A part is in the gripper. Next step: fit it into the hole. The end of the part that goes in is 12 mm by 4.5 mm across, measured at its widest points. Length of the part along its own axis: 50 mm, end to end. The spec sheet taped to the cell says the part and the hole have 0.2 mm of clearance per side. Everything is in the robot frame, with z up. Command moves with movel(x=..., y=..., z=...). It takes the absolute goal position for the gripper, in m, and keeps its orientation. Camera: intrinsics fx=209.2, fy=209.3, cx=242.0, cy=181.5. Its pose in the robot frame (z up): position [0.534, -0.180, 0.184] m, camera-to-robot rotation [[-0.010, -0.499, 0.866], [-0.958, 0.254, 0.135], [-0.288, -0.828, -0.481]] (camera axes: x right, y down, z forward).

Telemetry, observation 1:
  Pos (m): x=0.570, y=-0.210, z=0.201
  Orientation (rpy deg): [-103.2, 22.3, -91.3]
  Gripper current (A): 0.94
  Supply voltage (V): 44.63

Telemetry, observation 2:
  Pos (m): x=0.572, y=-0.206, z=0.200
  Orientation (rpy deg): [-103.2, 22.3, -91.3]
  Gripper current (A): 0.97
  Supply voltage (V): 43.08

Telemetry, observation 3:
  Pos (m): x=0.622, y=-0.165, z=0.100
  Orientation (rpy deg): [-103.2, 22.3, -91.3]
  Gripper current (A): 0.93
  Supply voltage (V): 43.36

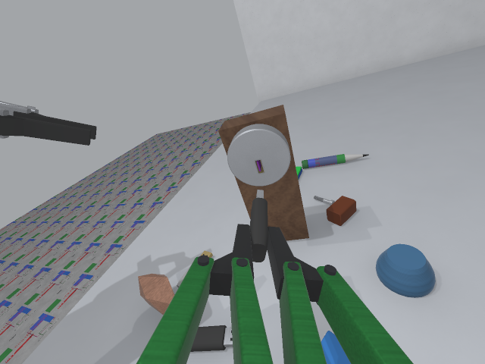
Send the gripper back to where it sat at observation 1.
movel(x=0.570, y=-0.210, z=0.201)
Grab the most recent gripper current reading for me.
0.93 A
